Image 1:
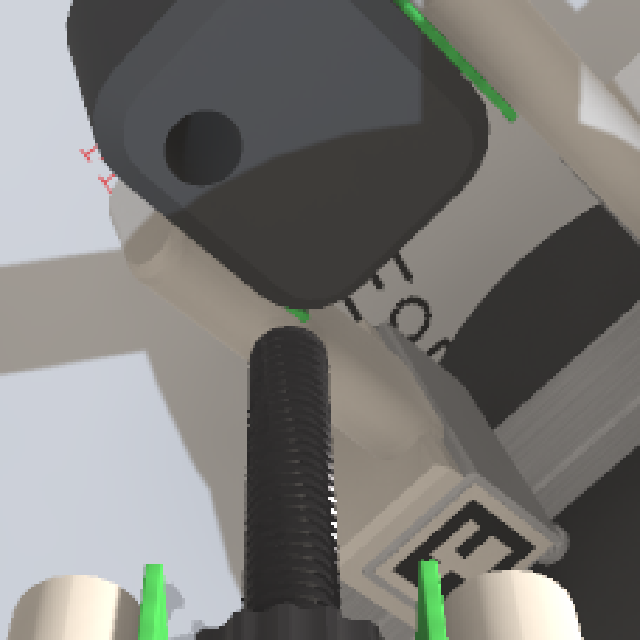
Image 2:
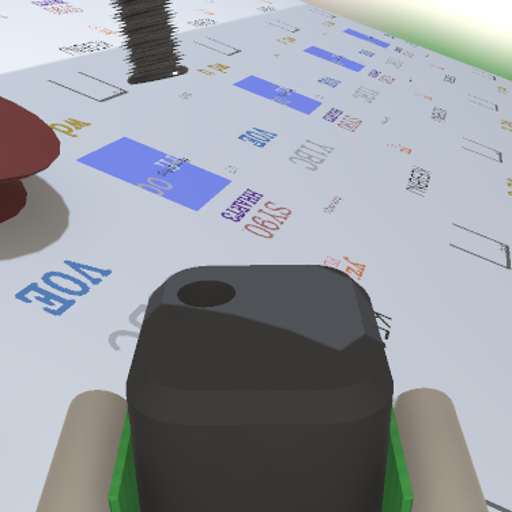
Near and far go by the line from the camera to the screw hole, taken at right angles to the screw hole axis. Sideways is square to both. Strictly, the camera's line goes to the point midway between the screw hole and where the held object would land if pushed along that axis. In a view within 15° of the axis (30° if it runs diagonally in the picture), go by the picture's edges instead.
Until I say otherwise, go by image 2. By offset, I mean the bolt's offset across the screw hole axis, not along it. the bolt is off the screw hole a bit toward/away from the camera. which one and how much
toward, 5.5 mm
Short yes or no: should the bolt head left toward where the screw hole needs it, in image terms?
No
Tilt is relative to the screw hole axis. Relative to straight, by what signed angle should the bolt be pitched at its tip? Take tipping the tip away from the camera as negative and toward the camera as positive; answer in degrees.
-8°
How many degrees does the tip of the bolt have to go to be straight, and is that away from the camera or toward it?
8°, away from the camera
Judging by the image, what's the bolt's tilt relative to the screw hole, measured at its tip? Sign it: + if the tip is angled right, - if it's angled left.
9°
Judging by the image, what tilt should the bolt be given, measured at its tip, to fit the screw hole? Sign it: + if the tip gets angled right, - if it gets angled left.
-9°
